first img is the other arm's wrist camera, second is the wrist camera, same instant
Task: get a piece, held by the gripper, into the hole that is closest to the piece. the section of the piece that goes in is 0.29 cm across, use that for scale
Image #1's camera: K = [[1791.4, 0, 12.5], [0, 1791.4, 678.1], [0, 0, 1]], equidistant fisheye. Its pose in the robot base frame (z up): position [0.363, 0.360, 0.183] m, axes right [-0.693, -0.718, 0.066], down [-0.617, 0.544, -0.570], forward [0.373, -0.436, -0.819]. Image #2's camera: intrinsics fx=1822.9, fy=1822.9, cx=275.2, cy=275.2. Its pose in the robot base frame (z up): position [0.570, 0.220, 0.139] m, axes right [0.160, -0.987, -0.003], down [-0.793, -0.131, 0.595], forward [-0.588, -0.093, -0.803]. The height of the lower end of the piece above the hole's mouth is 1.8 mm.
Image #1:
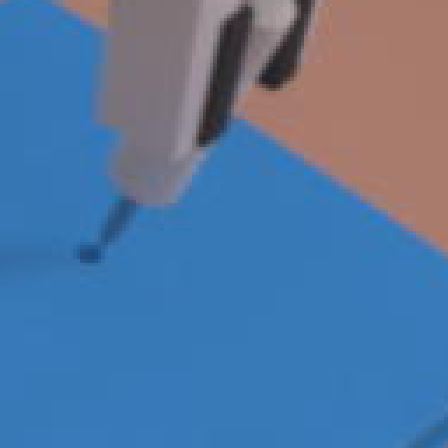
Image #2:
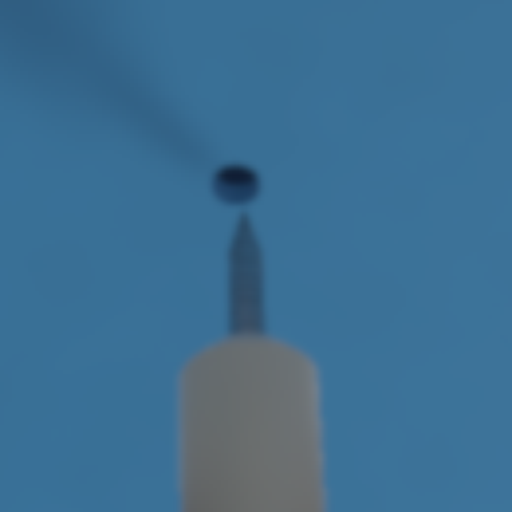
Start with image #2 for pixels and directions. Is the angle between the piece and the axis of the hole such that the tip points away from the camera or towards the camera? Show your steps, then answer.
If it were straight, the piece would be seen about 35° from end-on
It's seen about 52° from end-on
Its tail end leans 52 - 35 = 17° away from the camera, so its tip points towards the camera
Answer: Towards
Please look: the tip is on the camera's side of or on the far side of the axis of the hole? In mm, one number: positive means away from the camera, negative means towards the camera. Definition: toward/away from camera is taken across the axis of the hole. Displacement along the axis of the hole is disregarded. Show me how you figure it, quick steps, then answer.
Image #2: tip at [243, 212], hole at [236, 185]
Image #1: tip at [101, 246], hole at [88, 253]
Let g be the gap along the axis, d the offset away from image #2's camera, and s the offset to the right in image #2
s ≈ 0.7 mm
In image #2 it looks 2.3 mm out along the axis: 0.56 g + 0.83 d = 2.3
In image #1 it looks 1.2 mm out along the axis: 0.75 g - 0.35 d + 0.56 s = 1.2
Solving: g = 1.8 mm, d = 1.6 mm
Answer: 1.6
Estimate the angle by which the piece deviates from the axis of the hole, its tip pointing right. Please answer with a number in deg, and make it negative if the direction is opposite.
-3
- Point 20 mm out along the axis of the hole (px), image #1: [103, 143]
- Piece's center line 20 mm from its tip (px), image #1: [156, 157]
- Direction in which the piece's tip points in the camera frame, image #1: [-0.32, 0.41, 0.85]
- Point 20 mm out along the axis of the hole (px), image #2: [230, 334]
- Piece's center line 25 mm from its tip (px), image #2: [251, 476]
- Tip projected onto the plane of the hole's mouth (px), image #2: [244, 200]
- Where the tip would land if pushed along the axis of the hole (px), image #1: [100, 255]
